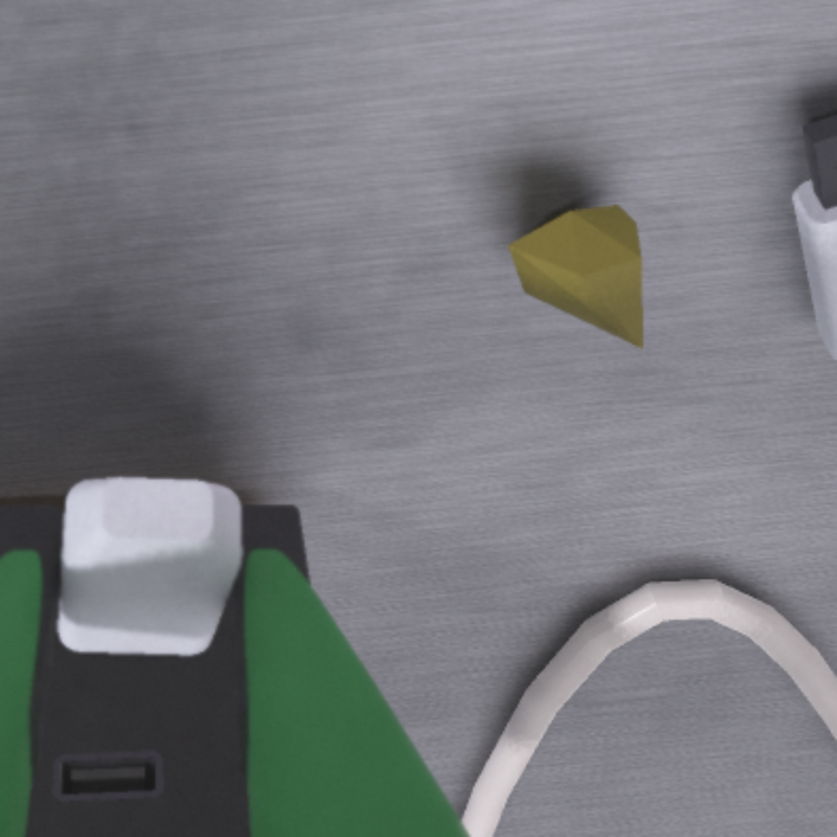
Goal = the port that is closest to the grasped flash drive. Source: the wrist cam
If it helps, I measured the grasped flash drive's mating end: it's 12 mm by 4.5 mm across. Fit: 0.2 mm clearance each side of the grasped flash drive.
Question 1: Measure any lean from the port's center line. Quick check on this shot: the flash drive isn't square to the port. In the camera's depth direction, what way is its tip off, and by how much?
Away from the camera, 21.4°
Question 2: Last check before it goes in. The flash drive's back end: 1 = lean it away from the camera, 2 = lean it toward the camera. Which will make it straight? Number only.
1
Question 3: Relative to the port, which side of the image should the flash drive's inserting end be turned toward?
Right
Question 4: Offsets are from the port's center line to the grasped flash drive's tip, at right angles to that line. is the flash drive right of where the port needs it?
yes
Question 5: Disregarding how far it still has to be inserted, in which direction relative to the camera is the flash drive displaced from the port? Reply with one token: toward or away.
away
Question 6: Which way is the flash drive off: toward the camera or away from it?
Away from the camera, 1.6 mm.
